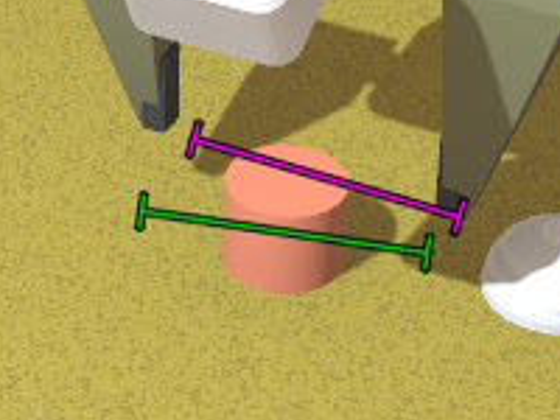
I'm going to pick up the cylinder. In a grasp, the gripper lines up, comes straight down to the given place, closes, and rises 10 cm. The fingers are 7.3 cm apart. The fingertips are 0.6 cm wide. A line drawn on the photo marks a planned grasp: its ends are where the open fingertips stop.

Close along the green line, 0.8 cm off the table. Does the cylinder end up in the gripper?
Yes
